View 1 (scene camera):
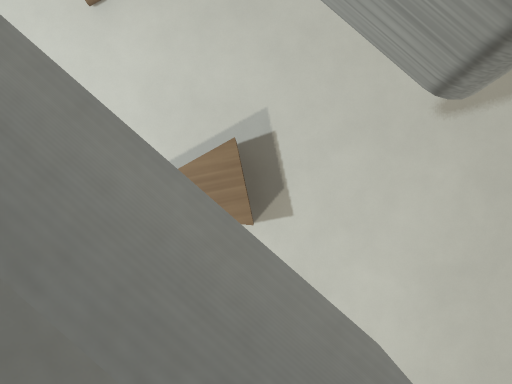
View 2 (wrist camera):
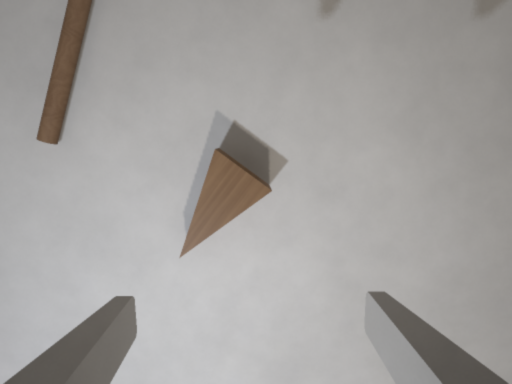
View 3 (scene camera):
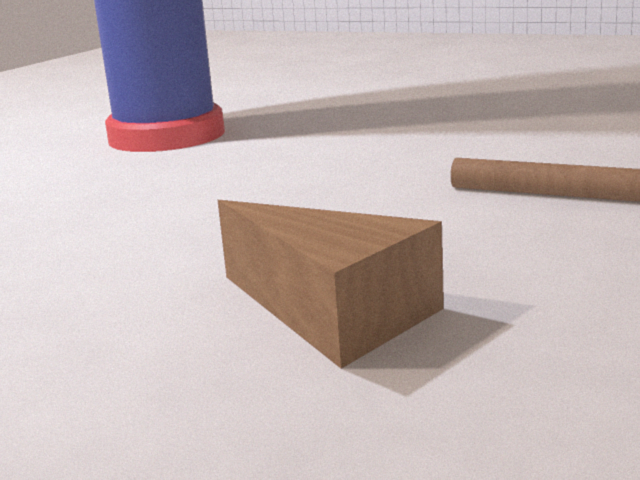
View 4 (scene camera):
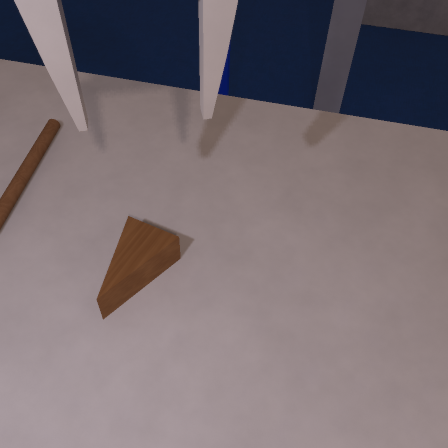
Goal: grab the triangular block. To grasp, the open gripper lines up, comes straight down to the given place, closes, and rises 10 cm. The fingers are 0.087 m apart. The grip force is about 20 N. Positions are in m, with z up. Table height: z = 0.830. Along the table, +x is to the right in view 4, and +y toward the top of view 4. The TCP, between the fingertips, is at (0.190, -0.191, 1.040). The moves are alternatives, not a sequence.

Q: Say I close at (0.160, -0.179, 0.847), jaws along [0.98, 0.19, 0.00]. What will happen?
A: A finger hits the triangular block on the way in.

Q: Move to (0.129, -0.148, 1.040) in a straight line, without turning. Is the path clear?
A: Yes

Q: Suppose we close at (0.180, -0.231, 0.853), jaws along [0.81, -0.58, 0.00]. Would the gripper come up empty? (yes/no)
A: yes

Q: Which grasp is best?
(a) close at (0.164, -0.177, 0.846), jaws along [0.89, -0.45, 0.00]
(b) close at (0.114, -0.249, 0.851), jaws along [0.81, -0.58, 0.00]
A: (a)

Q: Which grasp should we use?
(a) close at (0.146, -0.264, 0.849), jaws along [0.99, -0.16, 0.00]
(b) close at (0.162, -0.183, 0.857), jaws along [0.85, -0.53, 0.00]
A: (b)
